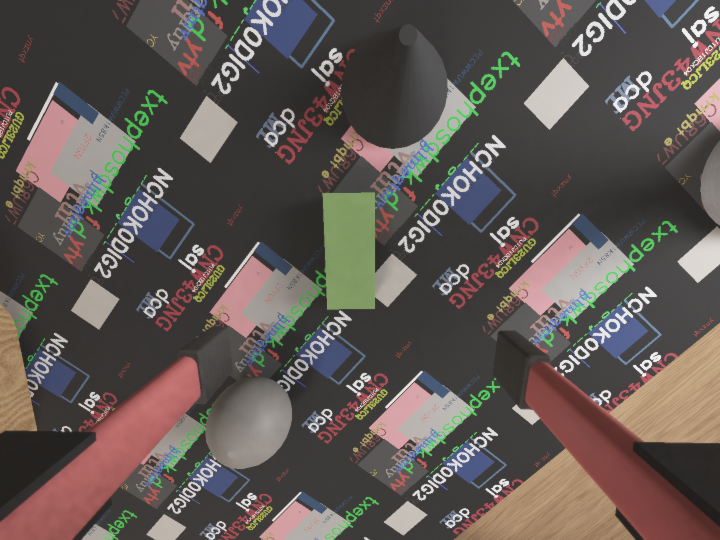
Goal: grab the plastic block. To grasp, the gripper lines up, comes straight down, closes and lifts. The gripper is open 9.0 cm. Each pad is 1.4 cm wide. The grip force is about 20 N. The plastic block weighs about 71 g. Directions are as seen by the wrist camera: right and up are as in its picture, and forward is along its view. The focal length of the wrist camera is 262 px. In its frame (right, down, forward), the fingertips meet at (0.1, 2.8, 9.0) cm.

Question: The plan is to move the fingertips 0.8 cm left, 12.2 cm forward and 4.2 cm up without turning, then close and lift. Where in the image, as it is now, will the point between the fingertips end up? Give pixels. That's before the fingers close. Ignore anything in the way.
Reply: (351, 252)

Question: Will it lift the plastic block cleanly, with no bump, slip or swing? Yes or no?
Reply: Yes

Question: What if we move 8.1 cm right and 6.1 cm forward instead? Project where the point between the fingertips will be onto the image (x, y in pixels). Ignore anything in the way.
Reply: (502, 318)

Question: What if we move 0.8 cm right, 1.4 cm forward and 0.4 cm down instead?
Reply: (381, 351)

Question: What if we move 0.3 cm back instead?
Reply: (361, 354)

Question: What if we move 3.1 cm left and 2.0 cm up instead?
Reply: (272, 291)

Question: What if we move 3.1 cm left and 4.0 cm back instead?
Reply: (199, 416)

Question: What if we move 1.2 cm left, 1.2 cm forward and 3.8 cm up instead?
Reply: (331, 244)

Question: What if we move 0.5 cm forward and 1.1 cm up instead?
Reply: (362, 317)
